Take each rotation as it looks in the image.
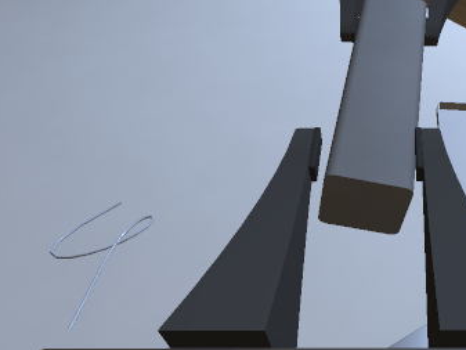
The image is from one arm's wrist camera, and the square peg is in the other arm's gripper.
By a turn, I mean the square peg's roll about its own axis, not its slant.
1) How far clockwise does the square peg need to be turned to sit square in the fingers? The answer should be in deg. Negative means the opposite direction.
-11.1
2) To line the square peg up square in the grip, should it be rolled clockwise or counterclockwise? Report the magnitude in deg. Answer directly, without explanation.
11.1° counterclockwise
